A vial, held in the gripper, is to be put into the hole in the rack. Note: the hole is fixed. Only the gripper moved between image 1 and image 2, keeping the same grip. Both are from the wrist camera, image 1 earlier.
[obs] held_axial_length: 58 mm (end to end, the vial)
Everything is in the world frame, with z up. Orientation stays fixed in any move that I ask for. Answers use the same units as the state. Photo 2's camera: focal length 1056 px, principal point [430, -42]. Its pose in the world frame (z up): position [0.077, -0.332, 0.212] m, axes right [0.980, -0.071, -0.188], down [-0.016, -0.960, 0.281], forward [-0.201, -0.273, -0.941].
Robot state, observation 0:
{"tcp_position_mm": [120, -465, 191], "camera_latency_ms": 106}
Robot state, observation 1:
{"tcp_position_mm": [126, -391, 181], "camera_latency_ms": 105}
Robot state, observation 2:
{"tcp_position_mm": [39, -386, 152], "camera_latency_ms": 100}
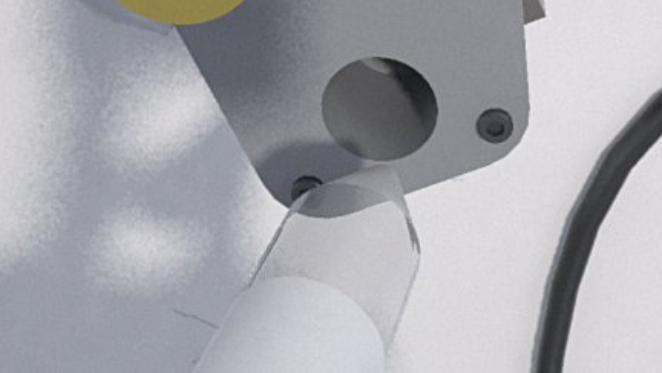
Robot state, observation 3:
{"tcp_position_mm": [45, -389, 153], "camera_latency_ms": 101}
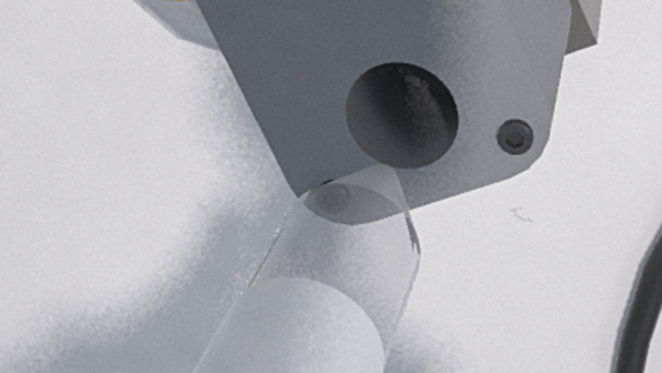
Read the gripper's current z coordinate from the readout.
153 mm
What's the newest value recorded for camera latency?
101 ms
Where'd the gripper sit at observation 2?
[39, -386, 152]
